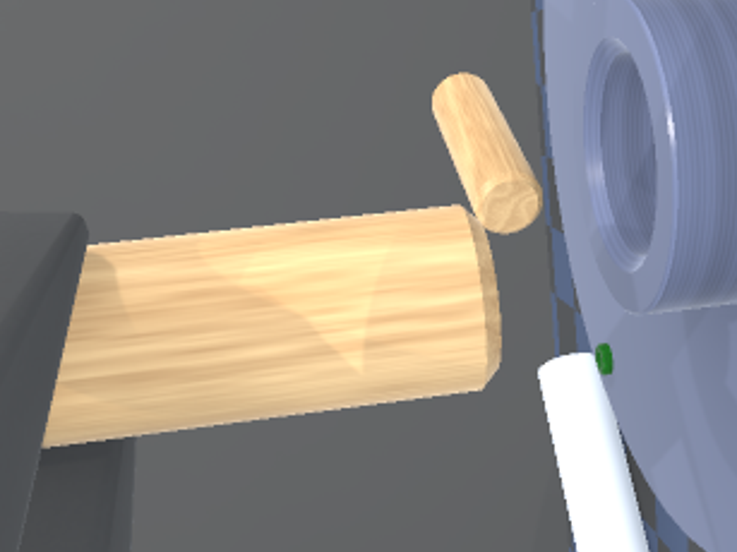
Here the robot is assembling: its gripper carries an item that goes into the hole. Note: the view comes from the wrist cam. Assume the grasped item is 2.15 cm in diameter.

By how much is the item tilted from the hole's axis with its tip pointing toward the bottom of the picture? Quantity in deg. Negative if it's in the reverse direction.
0
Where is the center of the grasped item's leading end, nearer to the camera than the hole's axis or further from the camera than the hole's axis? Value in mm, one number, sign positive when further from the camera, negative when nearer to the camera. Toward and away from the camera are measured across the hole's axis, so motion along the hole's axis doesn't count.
-0.4
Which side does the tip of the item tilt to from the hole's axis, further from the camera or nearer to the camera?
nearer
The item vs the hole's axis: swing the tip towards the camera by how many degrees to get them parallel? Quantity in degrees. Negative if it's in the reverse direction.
-2
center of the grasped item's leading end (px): (486, 295)
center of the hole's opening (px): (616, 156)
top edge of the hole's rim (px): (605, 53)
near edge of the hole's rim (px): (649, 146)
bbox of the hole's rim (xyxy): [587, 52, 651, 257]
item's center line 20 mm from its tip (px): (312, 316)
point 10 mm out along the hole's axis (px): (534, 164)
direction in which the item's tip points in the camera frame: [0.98, -0.12, 0.14]
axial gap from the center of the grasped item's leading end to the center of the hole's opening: 17.5 mm
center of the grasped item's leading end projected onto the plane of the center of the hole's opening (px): (630, 278)
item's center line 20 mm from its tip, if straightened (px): (313, 316)
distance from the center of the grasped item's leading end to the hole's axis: 14.5 mm
